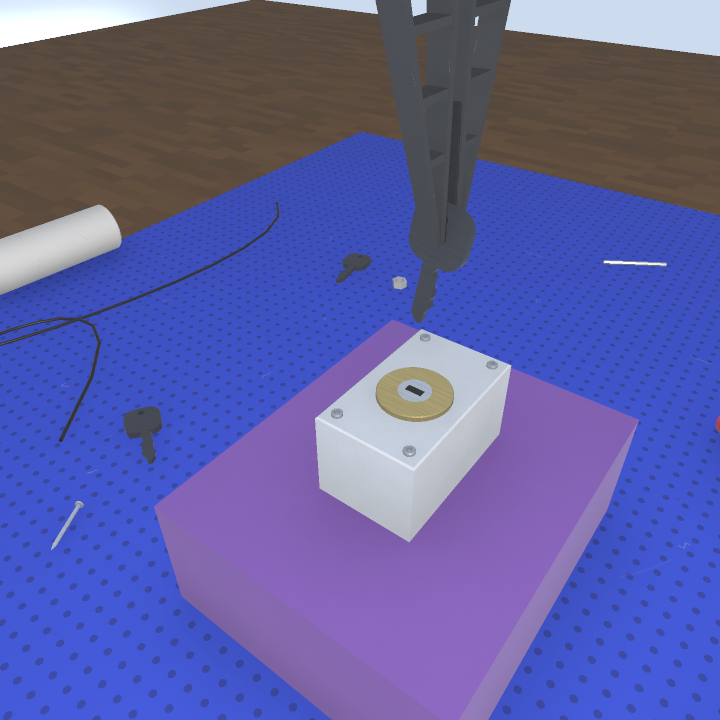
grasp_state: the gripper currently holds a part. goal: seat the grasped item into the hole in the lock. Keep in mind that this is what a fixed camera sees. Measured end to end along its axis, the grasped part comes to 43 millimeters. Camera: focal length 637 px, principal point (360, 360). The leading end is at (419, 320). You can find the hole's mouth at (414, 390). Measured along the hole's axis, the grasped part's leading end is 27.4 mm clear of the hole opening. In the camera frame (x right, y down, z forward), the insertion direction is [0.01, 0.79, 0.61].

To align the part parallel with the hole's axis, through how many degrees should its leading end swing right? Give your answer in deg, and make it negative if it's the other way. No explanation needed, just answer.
9

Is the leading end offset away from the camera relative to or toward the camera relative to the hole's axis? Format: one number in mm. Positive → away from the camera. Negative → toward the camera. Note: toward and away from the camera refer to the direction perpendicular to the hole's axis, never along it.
4.3

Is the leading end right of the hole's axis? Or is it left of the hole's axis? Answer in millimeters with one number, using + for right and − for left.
0.0

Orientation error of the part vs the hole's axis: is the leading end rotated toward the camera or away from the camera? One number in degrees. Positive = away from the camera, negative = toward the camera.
3

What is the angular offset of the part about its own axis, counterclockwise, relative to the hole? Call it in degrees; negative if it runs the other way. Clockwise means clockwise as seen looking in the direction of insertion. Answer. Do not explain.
-1
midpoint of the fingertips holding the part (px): (442, 237)
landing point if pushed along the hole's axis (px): (415, 382)
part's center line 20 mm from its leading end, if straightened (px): (422, 268)
